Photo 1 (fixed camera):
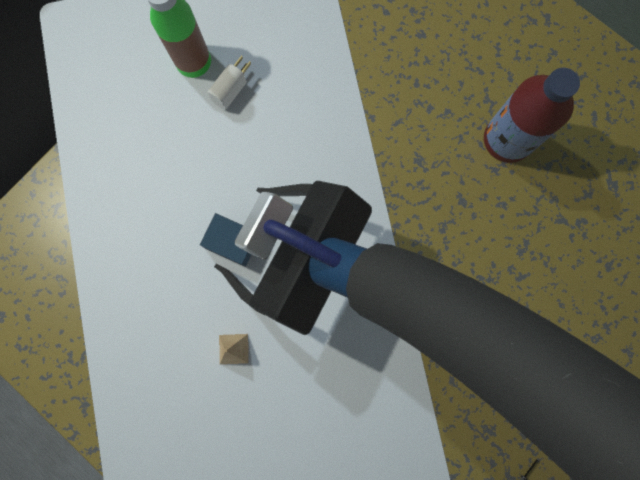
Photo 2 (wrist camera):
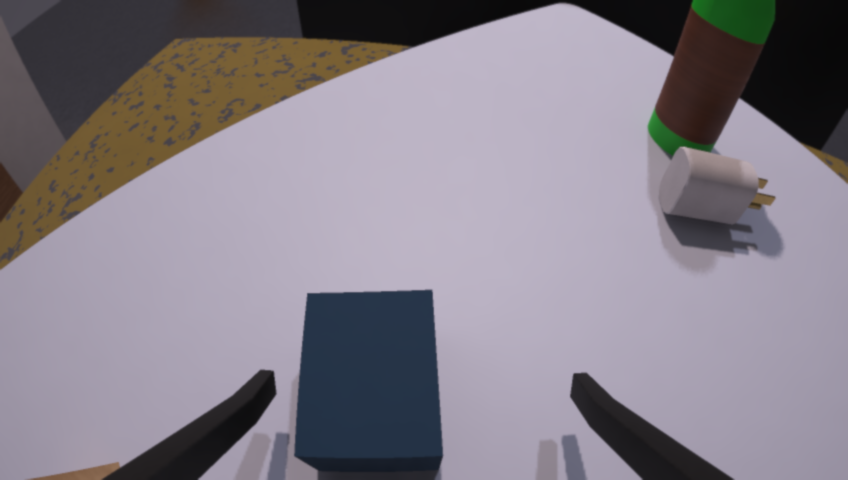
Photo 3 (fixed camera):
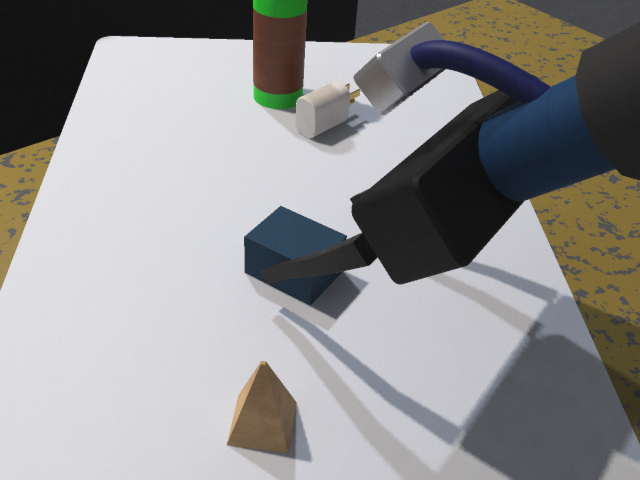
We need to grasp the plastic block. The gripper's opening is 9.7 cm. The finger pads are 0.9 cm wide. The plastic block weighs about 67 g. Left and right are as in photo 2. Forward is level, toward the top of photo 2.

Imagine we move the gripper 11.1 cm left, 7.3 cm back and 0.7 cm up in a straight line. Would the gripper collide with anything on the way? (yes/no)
yes
